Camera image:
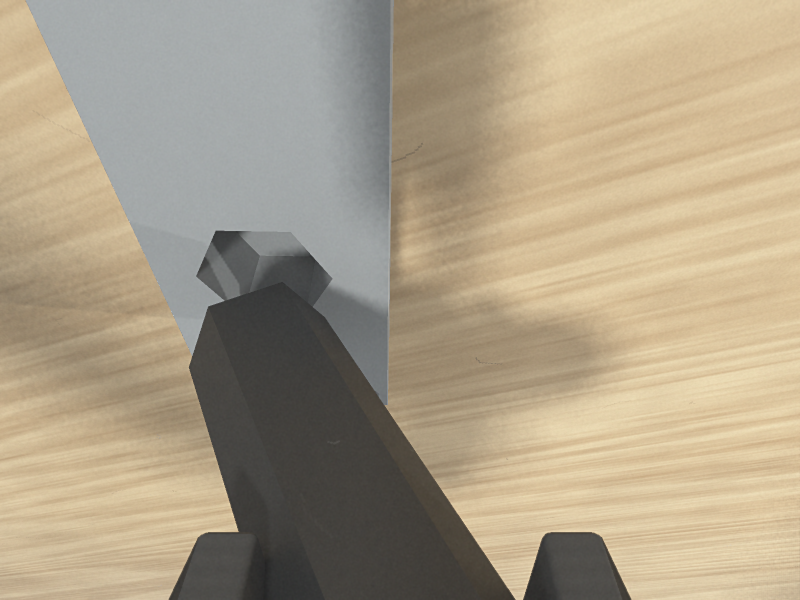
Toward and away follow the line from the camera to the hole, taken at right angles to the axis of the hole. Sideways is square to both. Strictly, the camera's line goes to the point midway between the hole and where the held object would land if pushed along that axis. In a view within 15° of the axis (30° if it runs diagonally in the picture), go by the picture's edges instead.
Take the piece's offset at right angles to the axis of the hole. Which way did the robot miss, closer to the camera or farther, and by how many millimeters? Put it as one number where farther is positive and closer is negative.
+6 mm
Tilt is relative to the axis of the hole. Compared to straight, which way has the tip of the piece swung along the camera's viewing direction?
Away from the camera
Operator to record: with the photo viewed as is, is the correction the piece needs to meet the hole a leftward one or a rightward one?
Leftward
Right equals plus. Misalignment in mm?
2 mm
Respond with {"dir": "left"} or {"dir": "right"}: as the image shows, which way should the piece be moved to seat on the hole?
{"dir": "left"}
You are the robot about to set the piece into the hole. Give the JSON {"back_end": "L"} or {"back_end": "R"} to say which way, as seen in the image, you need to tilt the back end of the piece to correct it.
{"back_end": "L"}
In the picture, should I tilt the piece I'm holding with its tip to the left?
No
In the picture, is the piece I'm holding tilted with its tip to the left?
Yes
